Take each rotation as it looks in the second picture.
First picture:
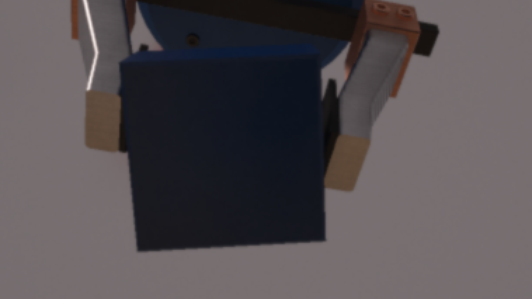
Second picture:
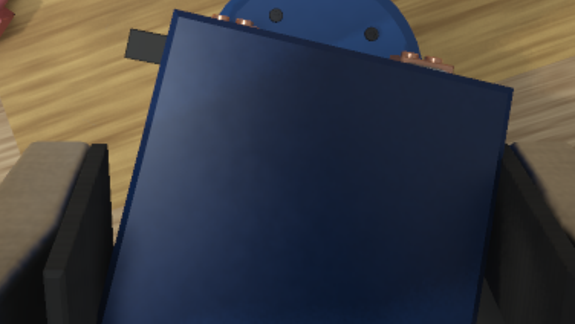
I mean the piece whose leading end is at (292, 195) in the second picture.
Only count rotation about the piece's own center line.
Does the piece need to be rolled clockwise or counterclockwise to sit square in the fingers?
Counterclockwise
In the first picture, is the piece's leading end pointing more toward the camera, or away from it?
Toward
